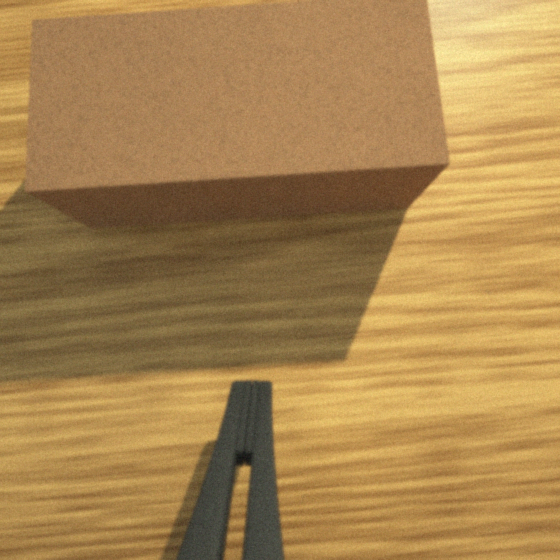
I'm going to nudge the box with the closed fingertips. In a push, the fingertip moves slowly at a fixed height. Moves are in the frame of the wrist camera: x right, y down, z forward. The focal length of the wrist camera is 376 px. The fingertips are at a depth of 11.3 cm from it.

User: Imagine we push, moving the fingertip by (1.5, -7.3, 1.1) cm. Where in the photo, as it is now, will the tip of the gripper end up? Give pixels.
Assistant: (301, 157)

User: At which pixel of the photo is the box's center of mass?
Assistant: (240, 123)

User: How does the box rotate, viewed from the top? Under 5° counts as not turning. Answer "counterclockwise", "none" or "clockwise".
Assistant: counterclockwise

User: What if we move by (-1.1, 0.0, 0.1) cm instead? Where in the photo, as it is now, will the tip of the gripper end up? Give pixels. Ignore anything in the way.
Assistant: (215, 385)

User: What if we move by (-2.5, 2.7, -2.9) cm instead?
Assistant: (133, 542)
